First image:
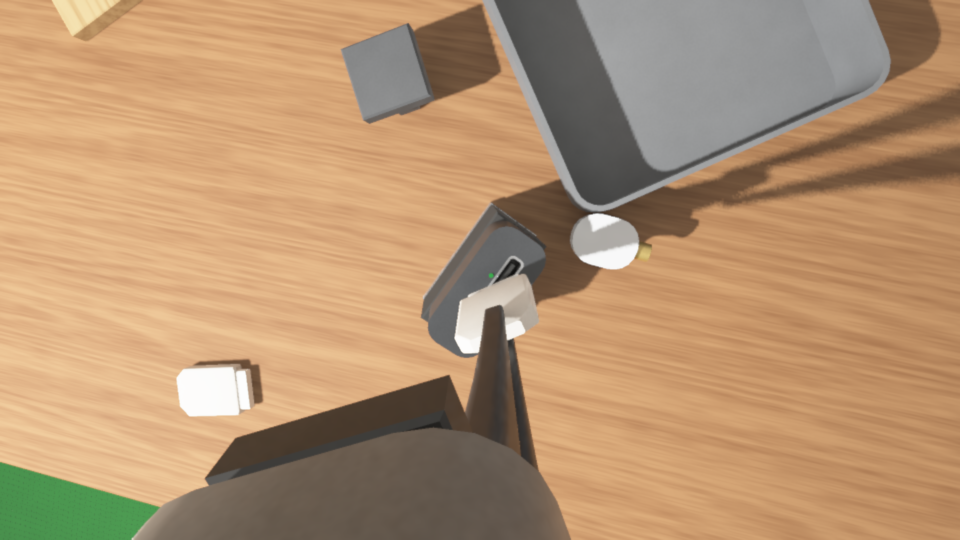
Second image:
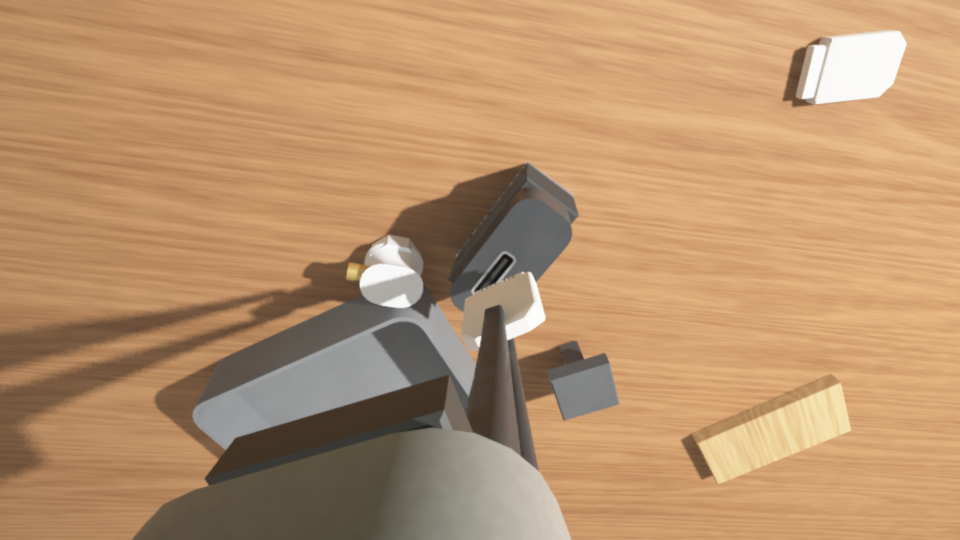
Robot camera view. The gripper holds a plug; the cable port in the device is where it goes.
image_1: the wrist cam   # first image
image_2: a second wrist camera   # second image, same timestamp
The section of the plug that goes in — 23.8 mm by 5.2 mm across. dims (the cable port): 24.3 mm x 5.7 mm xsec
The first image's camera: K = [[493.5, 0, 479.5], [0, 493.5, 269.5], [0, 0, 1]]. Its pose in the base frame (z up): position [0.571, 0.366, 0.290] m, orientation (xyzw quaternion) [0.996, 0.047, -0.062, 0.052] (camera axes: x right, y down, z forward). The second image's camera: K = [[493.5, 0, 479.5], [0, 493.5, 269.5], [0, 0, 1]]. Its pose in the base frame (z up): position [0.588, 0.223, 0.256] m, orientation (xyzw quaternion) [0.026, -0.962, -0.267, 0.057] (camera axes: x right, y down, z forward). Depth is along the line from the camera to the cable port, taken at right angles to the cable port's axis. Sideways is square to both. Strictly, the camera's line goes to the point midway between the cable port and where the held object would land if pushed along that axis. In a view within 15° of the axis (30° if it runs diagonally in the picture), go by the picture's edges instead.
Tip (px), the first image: [495, 289]
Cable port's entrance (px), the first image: [501, 282]
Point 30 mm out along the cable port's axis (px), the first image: [509, 302]
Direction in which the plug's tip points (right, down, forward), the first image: [0.02, -0.32, 0.95]
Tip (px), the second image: [500, 287]
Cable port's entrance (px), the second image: [493, 276]
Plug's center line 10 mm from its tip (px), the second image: [500, 296]
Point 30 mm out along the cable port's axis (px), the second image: [487, 307]
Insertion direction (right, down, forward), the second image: [0.10, -0.40, 0.91]
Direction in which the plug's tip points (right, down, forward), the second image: [0.02, -0.32, 0.95]
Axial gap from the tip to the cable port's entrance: 11.2 mm
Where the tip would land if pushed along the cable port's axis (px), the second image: [501, 276]
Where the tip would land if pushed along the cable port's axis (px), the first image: [493, 282]
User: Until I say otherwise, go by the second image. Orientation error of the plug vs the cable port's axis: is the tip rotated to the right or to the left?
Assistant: Left
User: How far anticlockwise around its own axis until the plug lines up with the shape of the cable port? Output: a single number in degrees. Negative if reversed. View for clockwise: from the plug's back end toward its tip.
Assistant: 29
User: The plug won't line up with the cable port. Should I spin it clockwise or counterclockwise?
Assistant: Spin it 29° counterclockwise.
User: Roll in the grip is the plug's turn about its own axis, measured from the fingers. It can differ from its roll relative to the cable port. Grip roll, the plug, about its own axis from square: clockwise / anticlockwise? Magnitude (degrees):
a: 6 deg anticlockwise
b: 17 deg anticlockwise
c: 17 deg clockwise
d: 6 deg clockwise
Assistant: a
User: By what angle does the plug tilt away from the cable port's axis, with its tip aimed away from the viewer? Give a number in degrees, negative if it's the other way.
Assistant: 5
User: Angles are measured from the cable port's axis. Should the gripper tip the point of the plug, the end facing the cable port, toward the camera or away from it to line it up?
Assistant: Toward the camera
